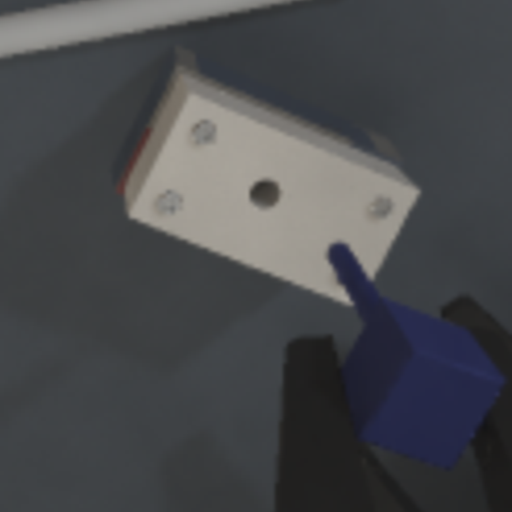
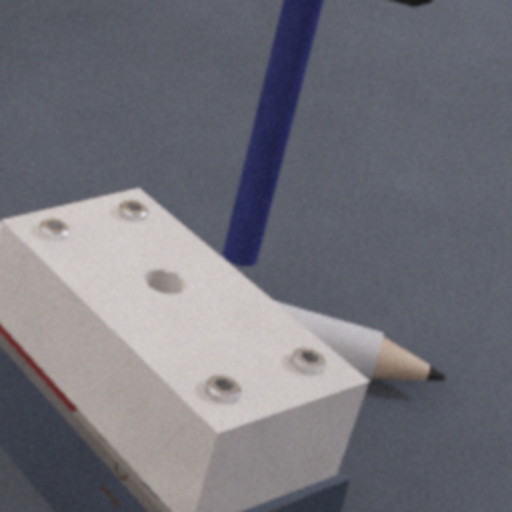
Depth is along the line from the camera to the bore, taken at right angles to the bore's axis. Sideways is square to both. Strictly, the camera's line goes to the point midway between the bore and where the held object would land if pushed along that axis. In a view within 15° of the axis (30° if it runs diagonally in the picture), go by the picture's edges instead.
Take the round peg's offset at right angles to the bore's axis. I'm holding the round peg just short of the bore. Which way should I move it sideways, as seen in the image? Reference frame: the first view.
Left.
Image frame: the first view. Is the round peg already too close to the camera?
No
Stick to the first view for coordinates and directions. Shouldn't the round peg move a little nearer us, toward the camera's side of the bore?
Yes
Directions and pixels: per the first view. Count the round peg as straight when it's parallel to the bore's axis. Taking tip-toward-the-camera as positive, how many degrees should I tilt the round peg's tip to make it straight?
2 degrees
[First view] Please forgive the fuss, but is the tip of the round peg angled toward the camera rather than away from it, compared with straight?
No
